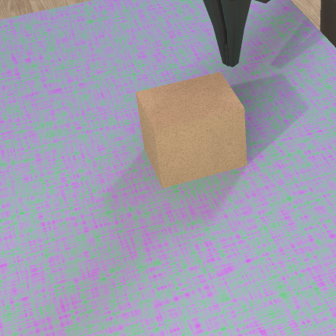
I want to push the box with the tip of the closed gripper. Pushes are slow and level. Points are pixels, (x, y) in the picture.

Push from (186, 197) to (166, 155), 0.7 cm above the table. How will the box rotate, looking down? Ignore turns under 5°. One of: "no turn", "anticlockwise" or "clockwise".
clockwise
